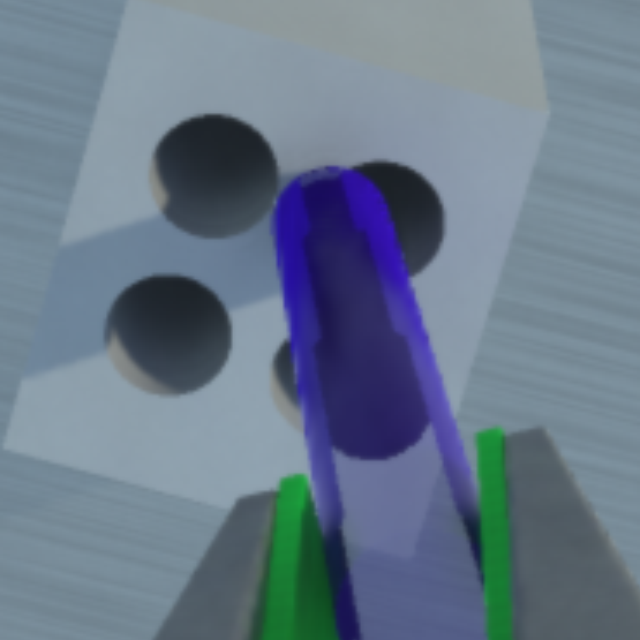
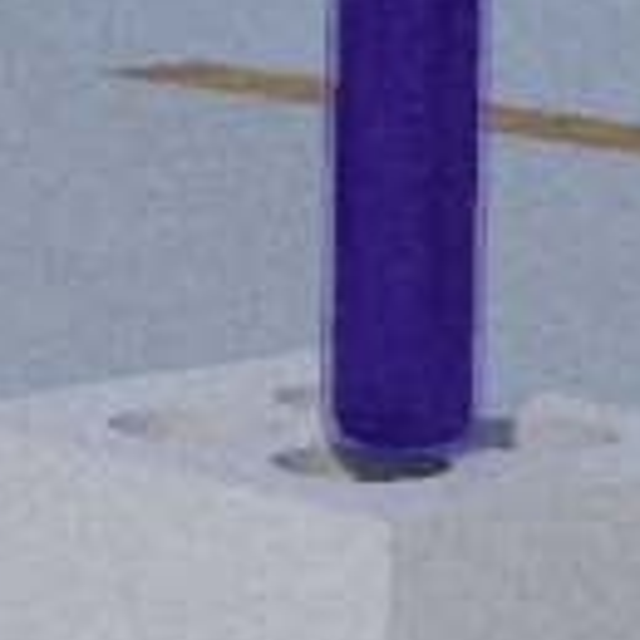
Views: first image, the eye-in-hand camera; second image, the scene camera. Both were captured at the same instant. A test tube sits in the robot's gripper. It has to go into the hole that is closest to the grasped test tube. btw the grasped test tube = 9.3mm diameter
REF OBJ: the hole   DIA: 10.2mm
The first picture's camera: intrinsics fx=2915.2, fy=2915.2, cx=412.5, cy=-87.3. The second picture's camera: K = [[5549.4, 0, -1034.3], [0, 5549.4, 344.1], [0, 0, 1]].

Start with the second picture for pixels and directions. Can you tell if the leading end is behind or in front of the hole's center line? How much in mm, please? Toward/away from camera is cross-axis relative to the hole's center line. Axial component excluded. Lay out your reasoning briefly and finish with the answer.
The second picture: leading end at (401, 443), hole at (362, 463)
The first picture: leading end at (329, 220), hole at (380, 223)
Let g be the gap along the axis, d the offset away from the second picture's camera, and s the offset to the right in the second picture
s ≈ 2.2 mm
In the second picture it looks 1.2 mm out along the axis: 0.98 g + 0.21 d = 1.2
In the first picture it looks -4.0 mm across the axis (right is positive): -0.86 d - 0.5 s = -4.0
Solving: g = 0.5 mm, d = 3.4 mm
Answer: behind, 3.4 mm
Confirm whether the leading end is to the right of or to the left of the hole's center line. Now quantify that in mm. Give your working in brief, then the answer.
Leading end at (401, 443), hole at (362, 463)
Gap along the axis ≈ 0.6 mm
Pushed straight in, it lands at (401, 452)
Its miss has a component of 39.2 px to the right
Scale that way ≈ 17.68 px/mm
Offset = 39.2 / 17.68 = 2.2 mm
Answer: right, 2.2 mm
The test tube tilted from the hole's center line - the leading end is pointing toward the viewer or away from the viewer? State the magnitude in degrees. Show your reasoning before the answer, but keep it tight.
If it were straight, the test tube would be seen about 78° from end-on
It's seen about 73° from end-on
Its tail end leans 78 - 73 = 5° toward the viewer, so its leading end points away from the viewer
Answer: away, 5°
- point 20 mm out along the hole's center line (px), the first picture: (377, 307)
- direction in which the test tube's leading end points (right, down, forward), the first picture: [-0.09, -0.17, 0.98]
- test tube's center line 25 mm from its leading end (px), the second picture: (407, 27)
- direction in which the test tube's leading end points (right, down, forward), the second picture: [0.06, 0.96, 0.27]
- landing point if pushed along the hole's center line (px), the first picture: (330, 218)
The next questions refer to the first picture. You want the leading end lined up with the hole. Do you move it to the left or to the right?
right
